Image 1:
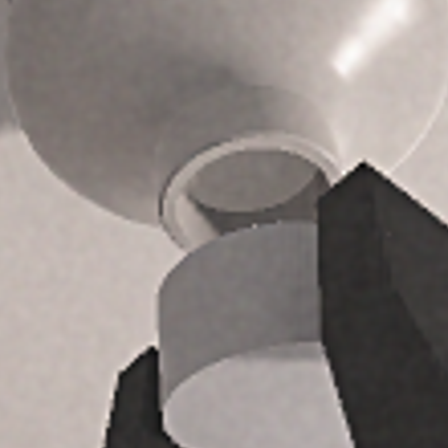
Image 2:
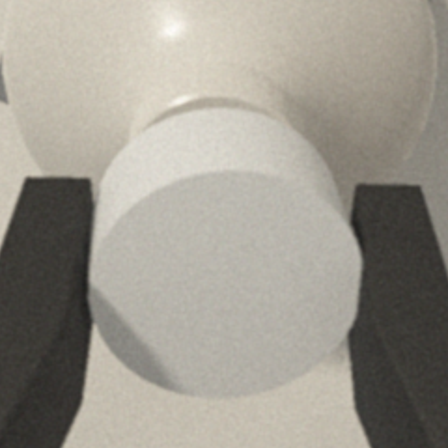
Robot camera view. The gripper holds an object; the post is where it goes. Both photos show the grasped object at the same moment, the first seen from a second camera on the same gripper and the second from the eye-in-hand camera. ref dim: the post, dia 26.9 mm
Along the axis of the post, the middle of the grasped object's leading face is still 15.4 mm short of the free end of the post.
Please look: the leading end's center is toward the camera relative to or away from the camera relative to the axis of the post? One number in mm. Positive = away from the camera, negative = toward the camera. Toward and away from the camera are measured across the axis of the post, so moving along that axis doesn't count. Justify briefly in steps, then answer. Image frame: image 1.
Image 1: leading end at (280,297), post at (255,206)
Image 2: leading end at (216,221), post at (216,177)
Let g be the gap along the axis, d the offset away from image 1's camera, and s the offset to the right in image 1
s ≈ 1.4 mm
In image 1 it looks 12.3 mm out along the axis: 0.71 g + 0.7 d = 12.3
In image 2 it looks 5.8 mm out along the axis: 0.51 g - 0.64 d - 0.58 s = 5.8
Solving: g = 15.4 mm, d = 1.9 mm
Final answer: 1.9

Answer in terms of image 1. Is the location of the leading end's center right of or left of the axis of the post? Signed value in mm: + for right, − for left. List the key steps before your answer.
Leading end at (280,297), post at (255,206)
Gap along the axis ≈ 15.4 mm
Pushed straight on, it lands at (266,214)
Its miss has a component of 10.1 px right
Scale that way ≈ 7.1 px/mm
Offset = 10.1 / 7.1 = 1.4 mm
Final answer: 1.4

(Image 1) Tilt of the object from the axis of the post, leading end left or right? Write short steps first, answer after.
Leading end at (280,297)
10 mm back along its center line: (288,362)
If it were straight, that would be at (290,357)
The difference has a component of 2.4 px left
At about 7.92 px/mm, that's 2.4 / 7.92 = 0.3 mm
Its back end leans asin(0.3 / 10) = 2° that way, so its leading end points right
Final answer: right

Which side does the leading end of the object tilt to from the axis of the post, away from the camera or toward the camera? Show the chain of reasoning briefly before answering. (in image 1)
If it were straight, the object would be seen about 51° from end-on
It's seen about 57° from end-on
Its back end leans 57 - 51 = 6° away from the camera, so its leading end points toward the camera
Final answer: toward
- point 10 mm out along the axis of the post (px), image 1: (263,259)
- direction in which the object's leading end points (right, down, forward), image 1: [-0.11, -0.86, 0.49]
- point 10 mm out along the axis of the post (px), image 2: (215,214)
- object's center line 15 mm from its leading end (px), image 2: (226,284)
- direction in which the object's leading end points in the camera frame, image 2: [-0.09, -0.55, 0.83]
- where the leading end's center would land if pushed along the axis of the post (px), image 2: (218,163)

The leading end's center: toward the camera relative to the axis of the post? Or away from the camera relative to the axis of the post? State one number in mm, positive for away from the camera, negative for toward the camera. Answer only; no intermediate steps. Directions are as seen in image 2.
-2.3

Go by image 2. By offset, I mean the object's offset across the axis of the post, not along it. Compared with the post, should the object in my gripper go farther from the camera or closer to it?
It should go farther from the camera.
